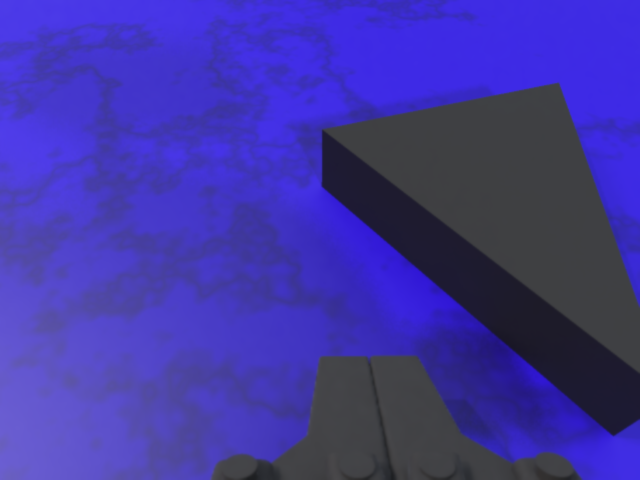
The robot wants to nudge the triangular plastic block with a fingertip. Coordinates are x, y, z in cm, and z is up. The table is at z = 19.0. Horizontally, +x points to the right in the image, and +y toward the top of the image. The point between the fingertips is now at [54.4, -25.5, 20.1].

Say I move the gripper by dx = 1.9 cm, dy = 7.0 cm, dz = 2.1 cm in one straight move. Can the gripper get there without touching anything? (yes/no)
no

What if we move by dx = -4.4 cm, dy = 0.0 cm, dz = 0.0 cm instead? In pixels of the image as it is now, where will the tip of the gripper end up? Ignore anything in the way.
[151, 403]
